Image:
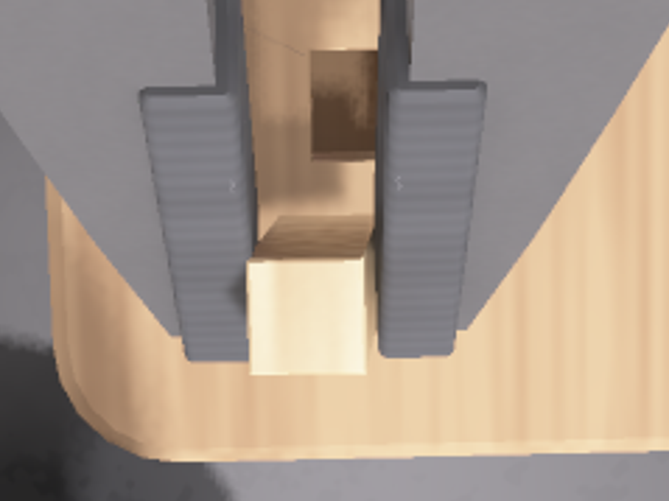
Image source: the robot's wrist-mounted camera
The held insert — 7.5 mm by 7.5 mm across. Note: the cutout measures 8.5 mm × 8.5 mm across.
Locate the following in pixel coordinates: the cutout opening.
(366, 104)
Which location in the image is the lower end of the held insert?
(329, 264)
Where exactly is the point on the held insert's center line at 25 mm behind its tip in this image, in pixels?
(310, 306)
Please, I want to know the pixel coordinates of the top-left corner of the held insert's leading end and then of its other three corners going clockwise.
(278, 215), (377, 214), (379, 312), (281, 313)
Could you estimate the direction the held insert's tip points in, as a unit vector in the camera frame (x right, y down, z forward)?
[0.03, -0.18, 0.98]
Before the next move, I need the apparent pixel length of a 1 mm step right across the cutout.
12.9
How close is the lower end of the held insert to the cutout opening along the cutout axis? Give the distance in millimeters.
Hard to tell from nearly end-on: roughly 0 to 17 mm. A side view would settle it.
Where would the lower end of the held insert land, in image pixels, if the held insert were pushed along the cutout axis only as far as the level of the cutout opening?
(328, 254)
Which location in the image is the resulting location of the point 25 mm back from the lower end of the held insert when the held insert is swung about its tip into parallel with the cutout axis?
(332, 308)
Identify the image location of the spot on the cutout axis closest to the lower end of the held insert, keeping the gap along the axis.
(368, 109)
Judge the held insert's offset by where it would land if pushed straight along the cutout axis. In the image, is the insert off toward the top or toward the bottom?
Bottom
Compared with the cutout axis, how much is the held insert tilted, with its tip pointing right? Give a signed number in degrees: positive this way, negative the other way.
+3
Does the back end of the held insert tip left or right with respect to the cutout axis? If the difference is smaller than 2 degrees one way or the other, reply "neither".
Left
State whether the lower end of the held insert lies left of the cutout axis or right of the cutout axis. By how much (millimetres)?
Left, 3.0 mm
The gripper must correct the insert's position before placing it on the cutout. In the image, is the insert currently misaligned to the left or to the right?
To the left
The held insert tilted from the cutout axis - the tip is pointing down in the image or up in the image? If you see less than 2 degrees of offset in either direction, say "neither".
neither
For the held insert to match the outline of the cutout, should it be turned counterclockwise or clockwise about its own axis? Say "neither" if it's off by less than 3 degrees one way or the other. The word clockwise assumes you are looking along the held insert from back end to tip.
neither
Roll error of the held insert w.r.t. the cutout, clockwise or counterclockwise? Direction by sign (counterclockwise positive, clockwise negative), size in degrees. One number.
0
